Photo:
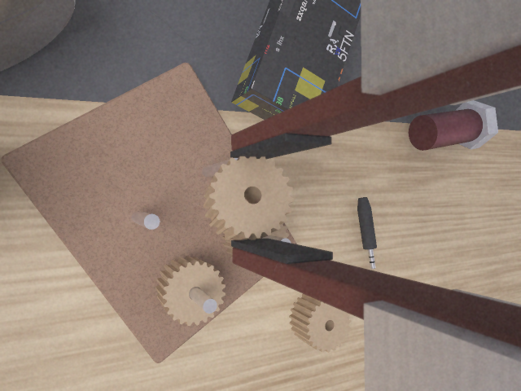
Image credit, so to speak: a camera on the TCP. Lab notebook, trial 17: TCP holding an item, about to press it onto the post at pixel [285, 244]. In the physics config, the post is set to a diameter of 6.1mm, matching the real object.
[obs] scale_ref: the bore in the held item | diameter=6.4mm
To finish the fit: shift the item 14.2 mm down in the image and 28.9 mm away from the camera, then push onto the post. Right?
Not yet. Swing the item's back end 9° down in the image and 12° away from the camera, pivoting on its leading end. Then make that move, and push it straight on.
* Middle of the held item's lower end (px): (241, 205)
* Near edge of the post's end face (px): (279, 244)
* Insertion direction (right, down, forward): [-0.42, 0.01, 0.91]
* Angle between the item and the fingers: 15°
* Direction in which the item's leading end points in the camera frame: [-0.25, 0.19, 0.95]
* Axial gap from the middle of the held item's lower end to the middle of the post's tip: 10.9 mm
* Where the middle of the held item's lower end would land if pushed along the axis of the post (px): (231, 204)
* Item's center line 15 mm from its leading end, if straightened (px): (256, 205)
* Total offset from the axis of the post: 32.2 mm
